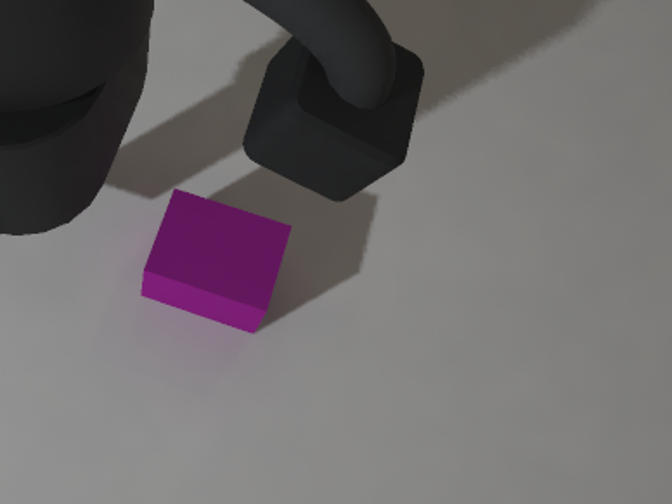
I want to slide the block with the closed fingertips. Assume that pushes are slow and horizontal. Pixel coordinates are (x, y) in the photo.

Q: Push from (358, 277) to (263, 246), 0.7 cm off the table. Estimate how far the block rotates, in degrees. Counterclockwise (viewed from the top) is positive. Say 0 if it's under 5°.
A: 16
